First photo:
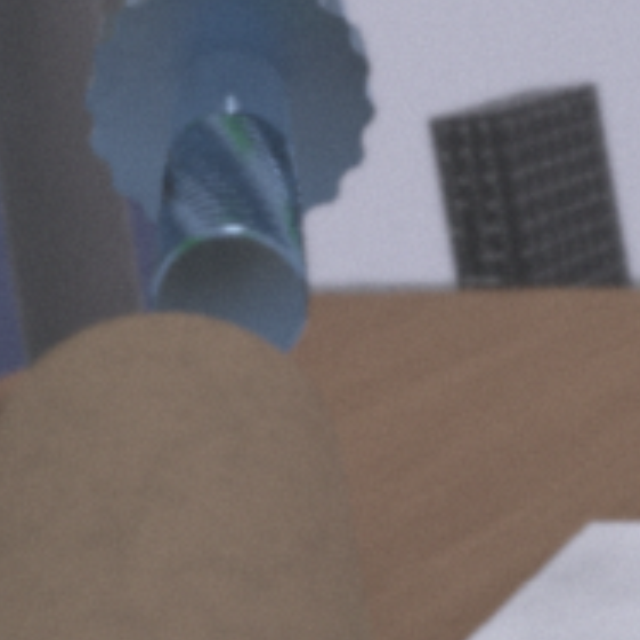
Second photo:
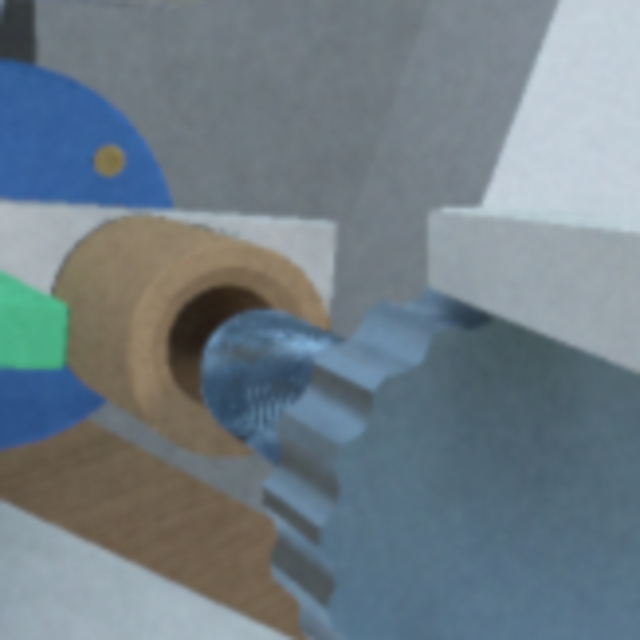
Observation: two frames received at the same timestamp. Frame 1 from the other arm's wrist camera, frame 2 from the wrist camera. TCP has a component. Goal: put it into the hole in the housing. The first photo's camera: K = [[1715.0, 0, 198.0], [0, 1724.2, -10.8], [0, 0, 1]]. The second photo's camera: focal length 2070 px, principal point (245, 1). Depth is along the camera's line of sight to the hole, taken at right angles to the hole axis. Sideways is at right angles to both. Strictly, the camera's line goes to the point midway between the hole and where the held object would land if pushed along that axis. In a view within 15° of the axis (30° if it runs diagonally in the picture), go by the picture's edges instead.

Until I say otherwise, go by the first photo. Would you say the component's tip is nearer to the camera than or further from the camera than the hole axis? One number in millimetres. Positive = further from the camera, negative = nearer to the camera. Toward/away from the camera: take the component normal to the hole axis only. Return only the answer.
-0.7
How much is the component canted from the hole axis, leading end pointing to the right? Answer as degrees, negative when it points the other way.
-1
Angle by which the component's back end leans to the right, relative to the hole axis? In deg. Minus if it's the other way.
+1
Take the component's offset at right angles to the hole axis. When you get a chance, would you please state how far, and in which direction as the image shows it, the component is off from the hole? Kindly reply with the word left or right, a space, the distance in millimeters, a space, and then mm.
right 4.3 mm
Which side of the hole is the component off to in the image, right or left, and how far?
Right, 4.3 mm
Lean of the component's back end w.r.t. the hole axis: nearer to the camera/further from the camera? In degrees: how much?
further, 1 deg
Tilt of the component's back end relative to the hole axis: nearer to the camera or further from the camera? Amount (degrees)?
further, 1 deg
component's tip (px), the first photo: (230, 304)
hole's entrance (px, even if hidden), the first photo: (166, 471)
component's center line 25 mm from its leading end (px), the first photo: (230, 182)
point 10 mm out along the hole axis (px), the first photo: (169, 391)
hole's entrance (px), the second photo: (232, 350)
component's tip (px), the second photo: (260, 374)
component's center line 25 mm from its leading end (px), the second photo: (357, 429)
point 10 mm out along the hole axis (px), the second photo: (264, 365)
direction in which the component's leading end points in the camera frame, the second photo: [-0.29, 0.00, 0.96]
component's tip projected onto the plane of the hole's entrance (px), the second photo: (191, 340)
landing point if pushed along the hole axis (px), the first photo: (236, 461)
